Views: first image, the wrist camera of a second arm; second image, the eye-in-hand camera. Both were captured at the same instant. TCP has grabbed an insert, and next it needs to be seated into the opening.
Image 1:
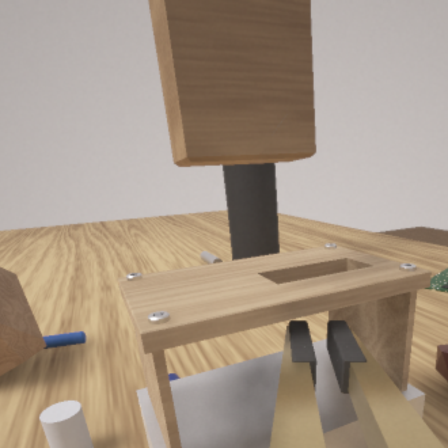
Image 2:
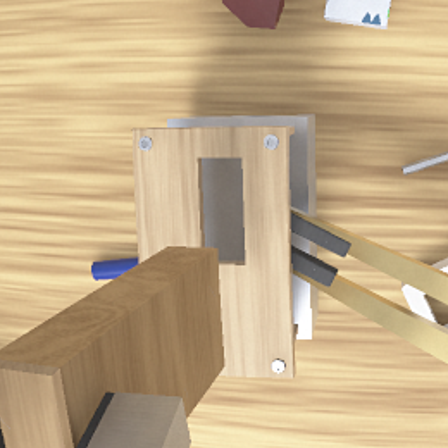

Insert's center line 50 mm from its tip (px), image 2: x=134, y=366
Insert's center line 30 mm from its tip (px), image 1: x=234, y=41
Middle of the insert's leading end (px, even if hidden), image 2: x=197, y=306
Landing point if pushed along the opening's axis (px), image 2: x=223, y=276
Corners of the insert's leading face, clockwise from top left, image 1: x=179, y=167, x=191, y=162, x=310, y=157, x=289, y=162
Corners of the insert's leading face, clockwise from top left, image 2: x=173, y=249, x=215, y=250, x=222, y=361, x=181, y=358
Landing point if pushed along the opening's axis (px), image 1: x=254, y=280
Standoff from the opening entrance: 36 mm
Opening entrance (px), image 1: x=316, y=269
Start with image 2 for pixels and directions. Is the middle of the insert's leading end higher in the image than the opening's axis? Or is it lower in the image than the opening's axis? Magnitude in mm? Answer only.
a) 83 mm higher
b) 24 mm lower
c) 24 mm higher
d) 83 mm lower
b
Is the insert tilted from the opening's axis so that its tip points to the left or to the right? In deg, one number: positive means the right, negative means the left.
+4
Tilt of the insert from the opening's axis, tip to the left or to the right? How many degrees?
Right, 4°
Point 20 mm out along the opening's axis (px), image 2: x=207, y=222
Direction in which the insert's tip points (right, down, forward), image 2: [0.06, -0.14, 0.99]
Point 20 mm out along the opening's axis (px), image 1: x=315, y=211
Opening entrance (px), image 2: x=221, y=211
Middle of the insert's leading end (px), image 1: x=245, y=162
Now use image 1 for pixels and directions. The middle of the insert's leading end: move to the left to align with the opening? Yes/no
No
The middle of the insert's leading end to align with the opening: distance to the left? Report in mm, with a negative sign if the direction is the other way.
-21
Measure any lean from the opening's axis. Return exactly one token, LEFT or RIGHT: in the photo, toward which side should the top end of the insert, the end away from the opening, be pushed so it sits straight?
RIGHT
